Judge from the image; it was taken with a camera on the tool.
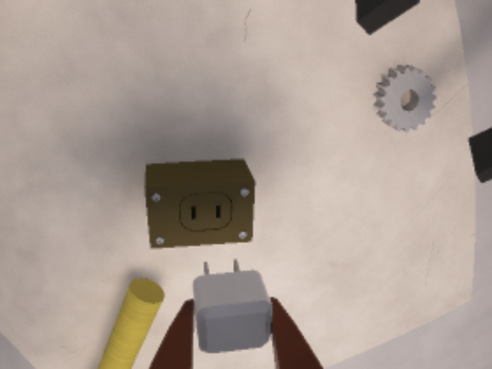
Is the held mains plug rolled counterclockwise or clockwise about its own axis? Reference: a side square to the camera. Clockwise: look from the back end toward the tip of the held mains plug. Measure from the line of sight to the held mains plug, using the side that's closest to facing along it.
Clockwise
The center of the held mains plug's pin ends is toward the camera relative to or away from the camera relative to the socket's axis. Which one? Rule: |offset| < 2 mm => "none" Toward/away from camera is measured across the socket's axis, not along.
Away
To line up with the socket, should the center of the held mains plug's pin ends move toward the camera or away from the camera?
Toward
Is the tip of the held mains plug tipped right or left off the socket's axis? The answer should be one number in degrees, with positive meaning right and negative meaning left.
0
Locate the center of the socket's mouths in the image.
(206, 212)
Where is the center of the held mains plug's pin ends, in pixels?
(220, 265)
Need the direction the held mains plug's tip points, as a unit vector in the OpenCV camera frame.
[-0.12, -0.53, 0.84]
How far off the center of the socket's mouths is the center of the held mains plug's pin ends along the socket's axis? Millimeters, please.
42.2 mm
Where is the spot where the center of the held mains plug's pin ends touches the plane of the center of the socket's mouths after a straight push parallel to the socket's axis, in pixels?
(209, 217)
